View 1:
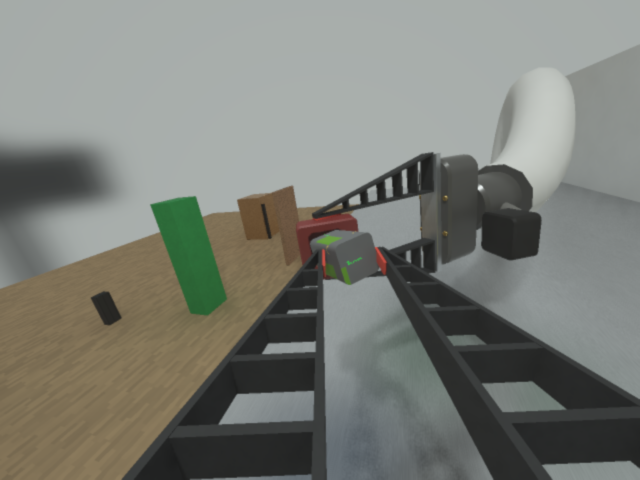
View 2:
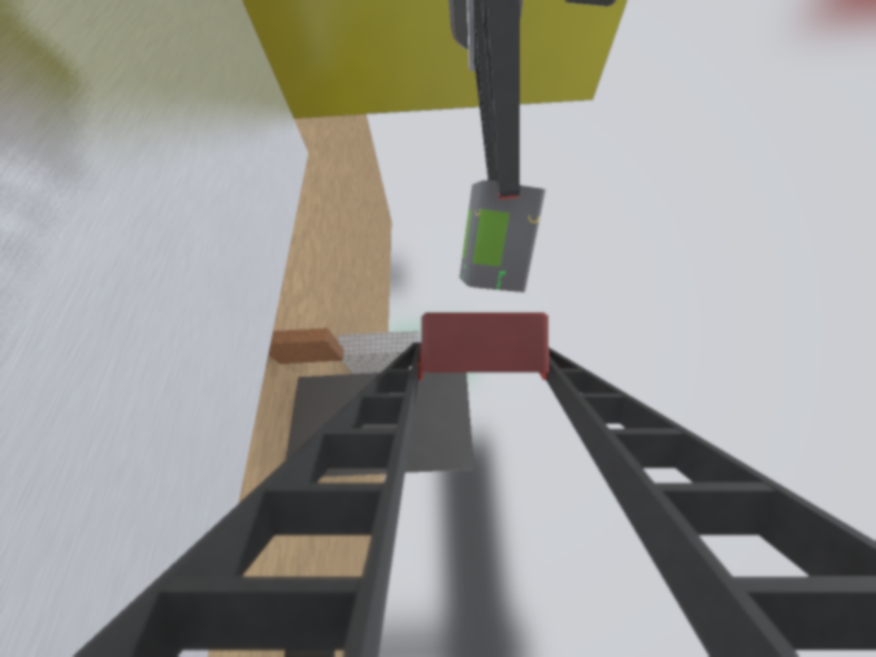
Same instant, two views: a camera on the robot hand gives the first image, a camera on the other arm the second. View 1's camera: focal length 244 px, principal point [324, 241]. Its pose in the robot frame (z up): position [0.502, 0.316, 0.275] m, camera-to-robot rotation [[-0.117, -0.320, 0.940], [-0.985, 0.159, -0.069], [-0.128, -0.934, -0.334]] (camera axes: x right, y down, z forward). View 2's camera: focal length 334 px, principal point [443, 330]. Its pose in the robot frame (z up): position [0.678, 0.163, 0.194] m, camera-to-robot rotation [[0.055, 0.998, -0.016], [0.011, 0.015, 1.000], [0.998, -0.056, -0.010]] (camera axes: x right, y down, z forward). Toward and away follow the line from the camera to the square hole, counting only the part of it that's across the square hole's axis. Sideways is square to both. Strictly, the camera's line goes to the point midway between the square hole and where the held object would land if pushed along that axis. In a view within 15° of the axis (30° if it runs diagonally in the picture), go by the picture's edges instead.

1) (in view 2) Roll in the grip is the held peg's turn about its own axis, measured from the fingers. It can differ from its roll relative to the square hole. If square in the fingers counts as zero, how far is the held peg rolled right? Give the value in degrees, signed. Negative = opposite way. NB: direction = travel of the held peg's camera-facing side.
16.6
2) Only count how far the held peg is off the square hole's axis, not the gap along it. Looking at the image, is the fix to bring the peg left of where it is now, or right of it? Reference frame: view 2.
The fix is to bring it left.
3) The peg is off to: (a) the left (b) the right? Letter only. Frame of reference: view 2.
b
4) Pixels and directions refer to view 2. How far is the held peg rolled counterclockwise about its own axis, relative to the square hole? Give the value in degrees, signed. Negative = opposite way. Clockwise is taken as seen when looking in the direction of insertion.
8.2
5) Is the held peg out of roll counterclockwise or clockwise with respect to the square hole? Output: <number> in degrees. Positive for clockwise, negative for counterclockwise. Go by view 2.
-8.2
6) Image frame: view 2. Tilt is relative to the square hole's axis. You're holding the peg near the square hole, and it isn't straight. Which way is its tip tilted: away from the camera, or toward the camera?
away
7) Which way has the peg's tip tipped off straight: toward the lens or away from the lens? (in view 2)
Away from the lens, by 18.2°.
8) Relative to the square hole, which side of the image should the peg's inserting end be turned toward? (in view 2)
Right
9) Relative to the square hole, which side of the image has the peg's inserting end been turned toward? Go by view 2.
Left
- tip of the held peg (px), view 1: [329, 250]
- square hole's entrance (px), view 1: [327, 247]
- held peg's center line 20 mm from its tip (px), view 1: [343, 254]
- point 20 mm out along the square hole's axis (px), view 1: [331, 256]
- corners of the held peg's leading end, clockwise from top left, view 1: [308, 241], [339, 228], [348, 259], [319, 273]
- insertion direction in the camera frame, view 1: [-0.11, -0.27, 0.96]
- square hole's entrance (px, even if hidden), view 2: [485, 316]
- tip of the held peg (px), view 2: [490, 284]
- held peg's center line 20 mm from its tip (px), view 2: [498, 234]
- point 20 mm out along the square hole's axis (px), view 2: [485, 268]
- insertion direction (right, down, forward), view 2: [0.00, 1.00, -0.02]
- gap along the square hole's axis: 13 mm
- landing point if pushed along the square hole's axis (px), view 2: [490, 316]
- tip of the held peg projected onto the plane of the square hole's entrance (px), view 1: [327, 245]
